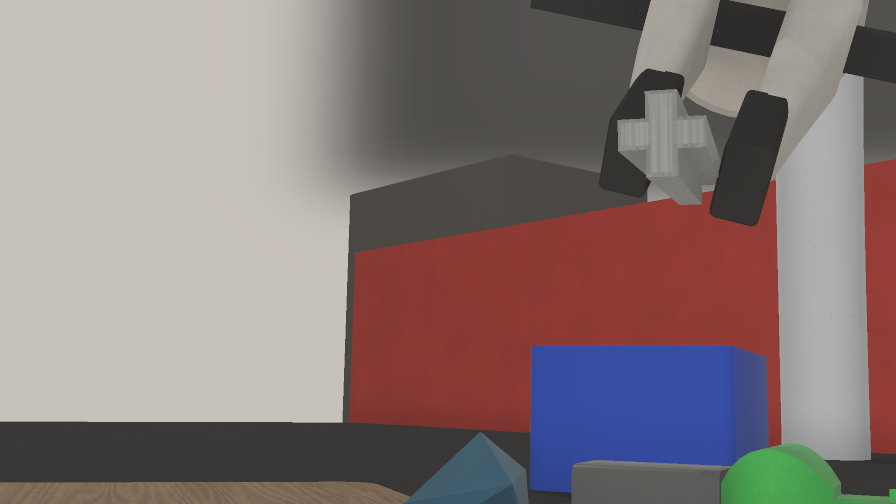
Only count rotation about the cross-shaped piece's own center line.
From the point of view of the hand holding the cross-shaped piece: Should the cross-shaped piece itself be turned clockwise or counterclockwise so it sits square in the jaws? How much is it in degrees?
Counterclockwise, 16°
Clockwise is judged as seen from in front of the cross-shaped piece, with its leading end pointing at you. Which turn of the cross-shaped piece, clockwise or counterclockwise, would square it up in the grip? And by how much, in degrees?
Clockwise, 16°
